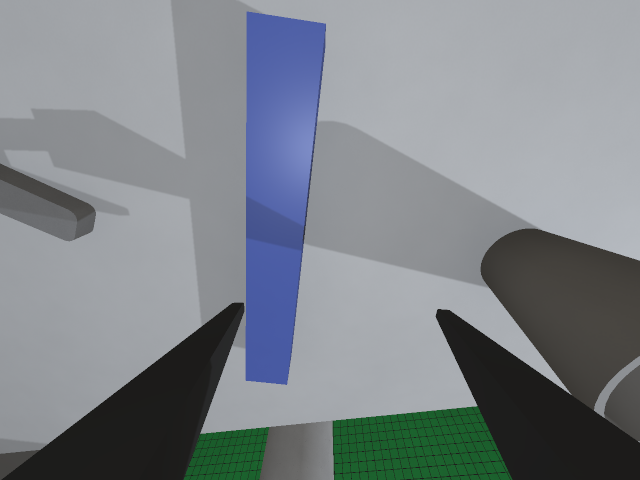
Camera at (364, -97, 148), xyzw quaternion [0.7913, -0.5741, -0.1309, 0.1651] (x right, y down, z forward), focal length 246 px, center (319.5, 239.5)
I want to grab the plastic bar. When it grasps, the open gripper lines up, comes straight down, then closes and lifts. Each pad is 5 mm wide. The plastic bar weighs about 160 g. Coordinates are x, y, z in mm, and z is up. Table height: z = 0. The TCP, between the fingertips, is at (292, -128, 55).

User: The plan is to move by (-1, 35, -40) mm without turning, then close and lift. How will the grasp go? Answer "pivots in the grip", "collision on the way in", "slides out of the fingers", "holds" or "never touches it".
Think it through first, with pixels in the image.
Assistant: Open fingertips: (206, 249) and (356, 254)
Their height above the table: 15 mm
Way in: clear.
The fingers overlap it by 12 mm from their tips.
Width at the pads: 31 mm
Once gripped, the pads press on it about 5° from head-on.
Weight: about 160 g
Center of mass: (277, 246), 3 mm horizontally from the middle of where it's gripped
The pads can hold that.
Answer: holds
